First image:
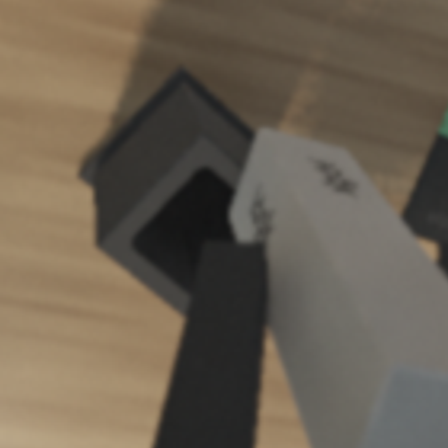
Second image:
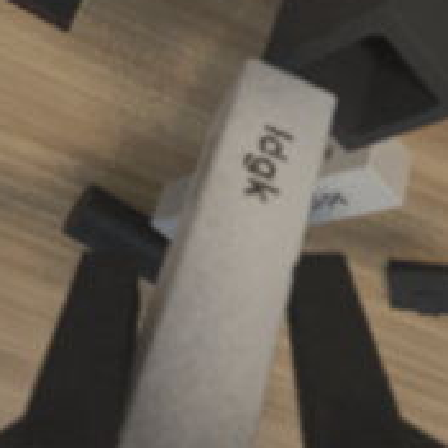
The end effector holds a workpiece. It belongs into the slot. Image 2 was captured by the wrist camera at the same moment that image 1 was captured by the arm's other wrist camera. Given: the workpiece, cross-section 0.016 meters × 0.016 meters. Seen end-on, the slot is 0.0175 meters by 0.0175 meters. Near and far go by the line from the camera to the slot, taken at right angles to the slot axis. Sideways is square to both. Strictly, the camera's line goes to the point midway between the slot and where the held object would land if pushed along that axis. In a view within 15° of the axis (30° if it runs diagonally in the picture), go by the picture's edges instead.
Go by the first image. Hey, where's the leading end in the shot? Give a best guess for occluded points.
(289,183)

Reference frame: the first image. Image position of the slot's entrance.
(204,236)

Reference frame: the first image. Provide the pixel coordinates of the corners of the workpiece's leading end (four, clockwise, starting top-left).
(261,128), (346,151), (316,236), (231,215)

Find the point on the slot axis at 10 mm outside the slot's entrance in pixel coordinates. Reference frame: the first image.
(212,262)

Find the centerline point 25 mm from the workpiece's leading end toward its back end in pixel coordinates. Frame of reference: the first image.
(323,246)

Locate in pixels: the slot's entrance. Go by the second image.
(364,88)

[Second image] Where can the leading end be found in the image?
(275,103)

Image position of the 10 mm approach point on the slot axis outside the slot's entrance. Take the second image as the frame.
(353,136)

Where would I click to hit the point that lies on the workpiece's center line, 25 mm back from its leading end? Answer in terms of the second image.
(239,223)

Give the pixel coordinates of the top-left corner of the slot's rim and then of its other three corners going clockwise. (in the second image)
(287,72), (380,30), (443,105), (351,138)

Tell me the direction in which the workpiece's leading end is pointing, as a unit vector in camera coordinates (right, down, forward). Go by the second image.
[0.26, -0.81, 0.52]

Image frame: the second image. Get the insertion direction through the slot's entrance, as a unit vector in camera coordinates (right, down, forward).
[0.27, -0.82, 0.51]

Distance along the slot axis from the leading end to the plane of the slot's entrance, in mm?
0.3 mm

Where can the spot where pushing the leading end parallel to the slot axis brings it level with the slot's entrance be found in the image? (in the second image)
(275,102)

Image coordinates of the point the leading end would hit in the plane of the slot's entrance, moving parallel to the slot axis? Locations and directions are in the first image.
(288,182)

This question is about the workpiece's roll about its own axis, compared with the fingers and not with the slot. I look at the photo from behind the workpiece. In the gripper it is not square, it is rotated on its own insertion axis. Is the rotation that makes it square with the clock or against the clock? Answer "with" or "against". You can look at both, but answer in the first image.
against

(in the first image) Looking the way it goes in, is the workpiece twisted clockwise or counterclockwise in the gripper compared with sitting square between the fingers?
It's twisted clockwise in the gripper.

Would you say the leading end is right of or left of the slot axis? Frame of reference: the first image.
right

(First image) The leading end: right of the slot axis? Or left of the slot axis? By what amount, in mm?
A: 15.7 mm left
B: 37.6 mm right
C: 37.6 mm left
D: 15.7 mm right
D

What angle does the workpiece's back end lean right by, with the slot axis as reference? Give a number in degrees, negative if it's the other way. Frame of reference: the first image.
-1

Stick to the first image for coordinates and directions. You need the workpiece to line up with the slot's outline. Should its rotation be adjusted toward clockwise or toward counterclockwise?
It should be adjusted toward clockwise.

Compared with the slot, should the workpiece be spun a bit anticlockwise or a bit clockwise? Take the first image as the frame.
clockwise

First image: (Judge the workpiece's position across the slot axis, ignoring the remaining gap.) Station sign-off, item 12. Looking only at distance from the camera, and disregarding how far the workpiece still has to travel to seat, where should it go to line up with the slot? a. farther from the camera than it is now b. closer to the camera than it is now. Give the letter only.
a

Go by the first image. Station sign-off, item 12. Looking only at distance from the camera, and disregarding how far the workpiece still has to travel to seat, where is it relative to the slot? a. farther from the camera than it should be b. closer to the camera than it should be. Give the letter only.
b

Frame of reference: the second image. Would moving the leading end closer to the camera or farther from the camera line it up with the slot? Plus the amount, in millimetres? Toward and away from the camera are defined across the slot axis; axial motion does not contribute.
8.4 mm closer
